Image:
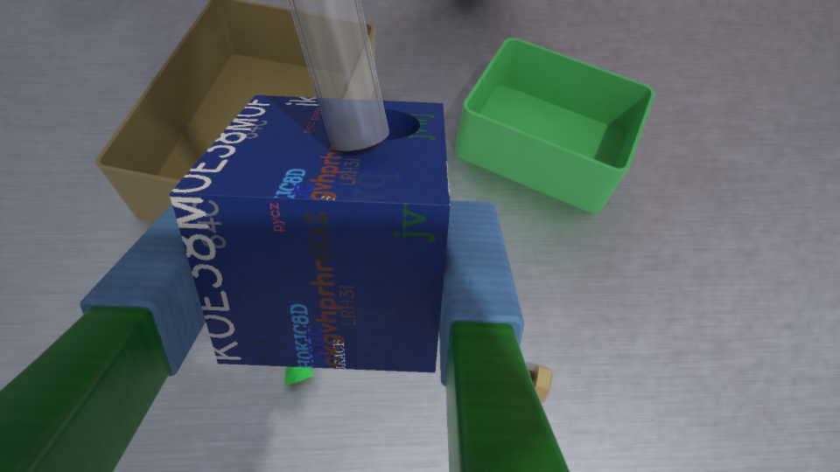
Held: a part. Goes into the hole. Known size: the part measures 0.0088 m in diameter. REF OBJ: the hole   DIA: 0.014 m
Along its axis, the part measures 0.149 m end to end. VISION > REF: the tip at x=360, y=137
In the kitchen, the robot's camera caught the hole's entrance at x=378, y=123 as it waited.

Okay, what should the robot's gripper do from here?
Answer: Swing the part's tail end 12° to the right, pivoting on its tip. Move the part 0.29 cm to the right and 1.03 cm further from the camera. Then guide it straight in.

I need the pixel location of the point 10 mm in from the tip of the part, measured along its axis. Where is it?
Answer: x=342, y=69

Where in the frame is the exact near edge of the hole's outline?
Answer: x=379, y=140

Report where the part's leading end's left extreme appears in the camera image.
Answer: x=331, y=143

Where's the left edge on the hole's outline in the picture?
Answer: x=336, y=123

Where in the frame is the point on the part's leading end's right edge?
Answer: x=389, y=131

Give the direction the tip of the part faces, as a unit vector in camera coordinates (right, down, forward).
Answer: [0.18, 0.81, 0.56]

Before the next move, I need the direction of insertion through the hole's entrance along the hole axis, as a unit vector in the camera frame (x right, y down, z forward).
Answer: [-0.04, 0.82, 0.57]

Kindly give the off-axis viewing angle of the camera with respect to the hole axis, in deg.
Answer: 68

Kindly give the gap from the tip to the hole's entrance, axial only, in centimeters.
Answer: 0.19

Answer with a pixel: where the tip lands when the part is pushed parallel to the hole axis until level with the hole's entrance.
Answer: x=360, y=149

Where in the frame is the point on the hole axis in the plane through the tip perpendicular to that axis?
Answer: x=378, y=112

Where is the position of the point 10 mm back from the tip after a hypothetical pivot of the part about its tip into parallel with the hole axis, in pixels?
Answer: x=358, y=68
